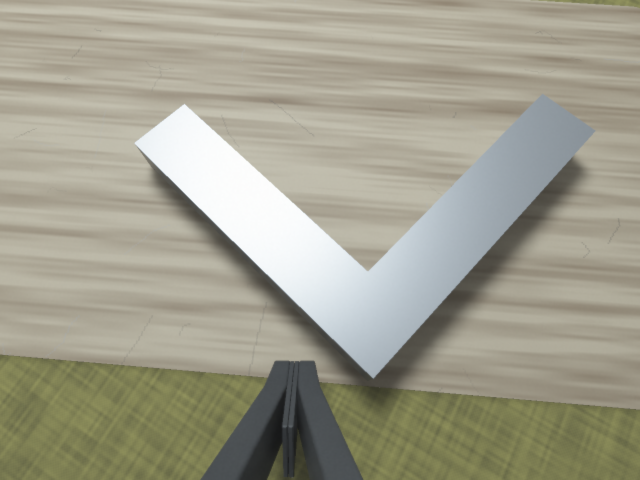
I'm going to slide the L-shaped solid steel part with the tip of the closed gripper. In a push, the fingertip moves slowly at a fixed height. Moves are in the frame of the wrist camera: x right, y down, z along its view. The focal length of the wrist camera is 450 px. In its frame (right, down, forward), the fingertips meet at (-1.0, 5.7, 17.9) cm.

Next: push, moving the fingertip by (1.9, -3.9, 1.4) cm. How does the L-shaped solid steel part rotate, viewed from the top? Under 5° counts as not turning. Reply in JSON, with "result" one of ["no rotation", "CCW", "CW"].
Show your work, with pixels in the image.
The push goes from (295, 382) to (341, 280).
In the image, it goes mostly up.
The center of mass is at (367, 222).
The push's line passes through the center of mass.
Pushing up, through the center of mass, slides it with almost no turn.
Answer: {"result": "no rotation"}

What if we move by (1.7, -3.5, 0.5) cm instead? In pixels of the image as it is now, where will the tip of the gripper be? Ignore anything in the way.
(338, 292)

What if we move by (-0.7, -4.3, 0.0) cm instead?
(277, 275)

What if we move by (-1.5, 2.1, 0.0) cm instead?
(257, 434)

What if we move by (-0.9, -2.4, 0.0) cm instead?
(271, 322)
